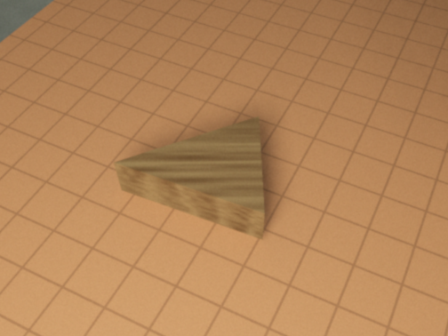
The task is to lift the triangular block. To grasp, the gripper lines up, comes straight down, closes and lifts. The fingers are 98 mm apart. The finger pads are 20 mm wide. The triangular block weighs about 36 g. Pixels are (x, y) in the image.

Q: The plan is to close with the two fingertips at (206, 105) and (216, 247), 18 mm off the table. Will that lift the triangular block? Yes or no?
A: Yes
